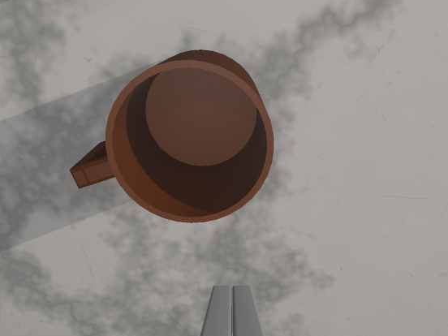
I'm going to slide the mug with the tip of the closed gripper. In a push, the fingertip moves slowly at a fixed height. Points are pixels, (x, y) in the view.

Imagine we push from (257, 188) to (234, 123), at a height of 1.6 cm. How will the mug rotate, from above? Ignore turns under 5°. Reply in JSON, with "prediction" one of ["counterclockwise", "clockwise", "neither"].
{"prediction": "counterclockwise"}
